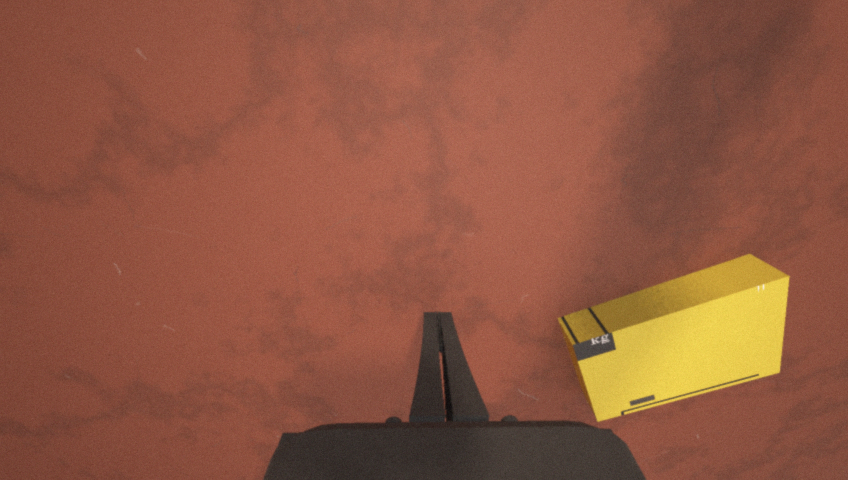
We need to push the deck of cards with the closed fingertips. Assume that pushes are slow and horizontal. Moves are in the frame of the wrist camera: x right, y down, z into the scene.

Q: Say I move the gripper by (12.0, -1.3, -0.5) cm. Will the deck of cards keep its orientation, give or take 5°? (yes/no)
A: no

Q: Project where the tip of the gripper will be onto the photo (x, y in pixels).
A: (680, 290)

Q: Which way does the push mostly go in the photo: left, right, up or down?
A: right

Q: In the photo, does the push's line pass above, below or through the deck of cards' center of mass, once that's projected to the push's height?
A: Above it

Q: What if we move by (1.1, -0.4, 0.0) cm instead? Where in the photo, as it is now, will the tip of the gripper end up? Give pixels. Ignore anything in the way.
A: (459, 307)

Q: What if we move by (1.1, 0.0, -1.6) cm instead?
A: (461, 323)
